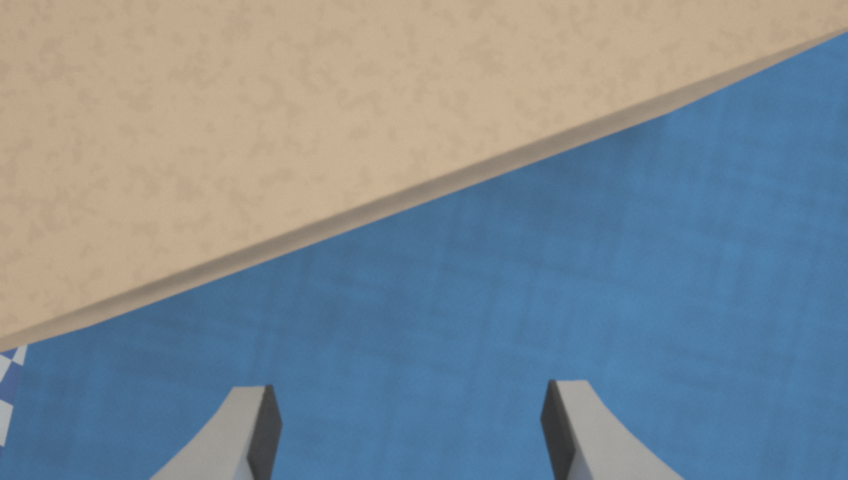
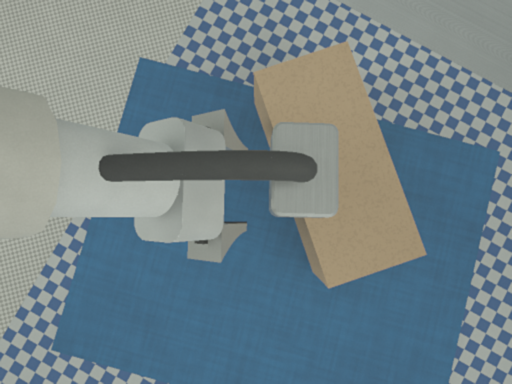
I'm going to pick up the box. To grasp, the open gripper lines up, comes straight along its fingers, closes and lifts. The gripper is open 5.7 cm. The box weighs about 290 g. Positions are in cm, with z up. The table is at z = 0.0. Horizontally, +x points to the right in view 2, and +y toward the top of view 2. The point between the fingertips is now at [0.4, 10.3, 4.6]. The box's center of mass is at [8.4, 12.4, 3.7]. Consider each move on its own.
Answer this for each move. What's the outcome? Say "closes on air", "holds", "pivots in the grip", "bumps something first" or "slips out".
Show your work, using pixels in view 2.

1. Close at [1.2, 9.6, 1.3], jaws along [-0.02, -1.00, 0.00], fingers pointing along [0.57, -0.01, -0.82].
Open fingertips: [250, 228] and [251, 170]
Their height above the table: 1.3 cm
Way in: clear.
Between the pads: nothing. They close 2.9 cm to the side of it.
Answer: closes on air

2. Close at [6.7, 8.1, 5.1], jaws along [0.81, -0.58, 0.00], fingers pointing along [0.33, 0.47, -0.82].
Open fingertips: [286, 196] and [340, 233]
Their height above the table: 5.1 cm
Way in: a finger hits the box at [331, 261].
Answer: bumps something first
